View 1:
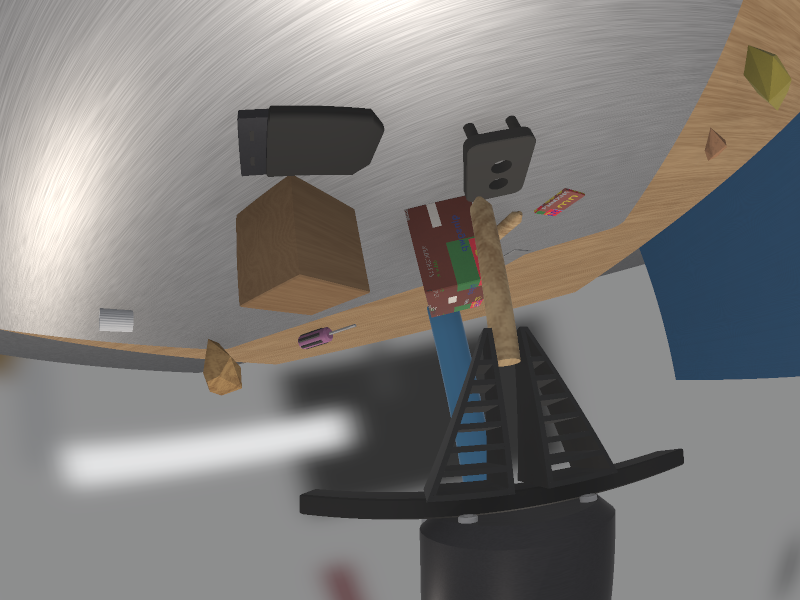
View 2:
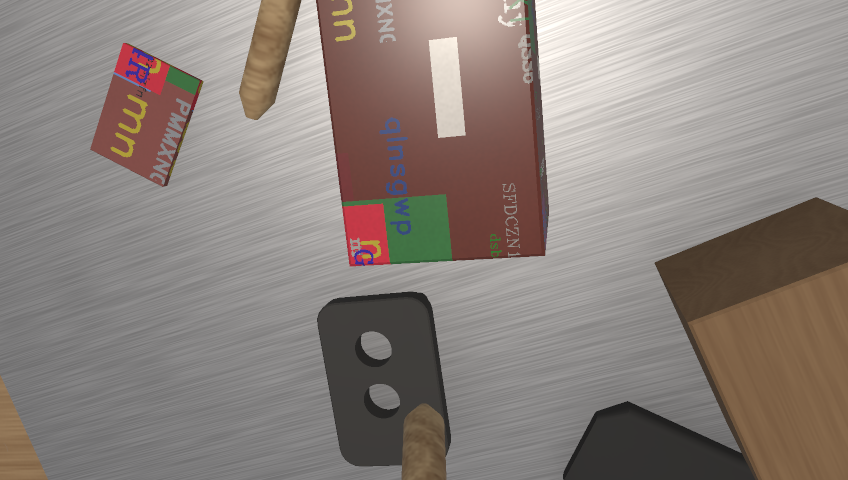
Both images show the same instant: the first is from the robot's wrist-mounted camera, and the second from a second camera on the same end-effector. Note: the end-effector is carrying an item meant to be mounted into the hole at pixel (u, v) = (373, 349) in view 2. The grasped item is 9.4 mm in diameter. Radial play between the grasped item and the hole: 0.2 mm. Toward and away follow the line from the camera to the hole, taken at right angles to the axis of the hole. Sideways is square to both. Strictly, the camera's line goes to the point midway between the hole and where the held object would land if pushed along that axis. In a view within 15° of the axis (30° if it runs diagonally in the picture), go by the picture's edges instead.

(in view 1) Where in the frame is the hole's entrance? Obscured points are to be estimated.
(498, 184)
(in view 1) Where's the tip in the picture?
(479, 199)
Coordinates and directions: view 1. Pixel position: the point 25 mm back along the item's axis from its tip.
(488, 247)
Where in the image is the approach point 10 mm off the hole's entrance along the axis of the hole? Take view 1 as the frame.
(505, 201)
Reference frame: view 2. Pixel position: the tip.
(423, 408)
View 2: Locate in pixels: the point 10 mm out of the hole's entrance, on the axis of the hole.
(362, 364)
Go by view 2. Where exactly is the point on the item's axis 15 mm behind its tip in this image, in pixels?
(423, 452)
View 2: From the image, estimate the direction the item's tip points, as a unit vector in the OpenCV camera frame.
[0.00, -0.42, 0.91]
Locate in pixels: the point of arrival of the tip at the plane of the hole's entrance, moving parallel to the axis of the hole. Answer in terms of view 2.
(432, 388)
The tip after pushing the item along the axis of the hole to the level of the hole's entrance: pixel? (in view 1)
(470, 176)
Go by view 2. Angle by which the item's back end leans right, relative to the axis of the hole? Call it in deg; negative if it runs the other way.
15
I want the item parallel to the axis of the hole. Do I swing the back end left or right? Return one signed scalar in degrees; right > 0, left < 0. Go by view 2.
-15
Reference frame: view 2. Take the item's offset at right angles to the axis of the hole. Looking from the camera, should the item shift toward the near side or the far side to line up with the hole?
Near side
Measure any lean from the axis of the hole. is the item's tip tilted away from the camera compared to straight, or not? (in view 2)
no
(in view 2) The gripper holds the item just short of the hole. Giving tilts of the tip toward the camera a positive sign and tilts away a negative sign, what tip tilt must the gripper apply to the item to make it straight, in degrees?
-6°
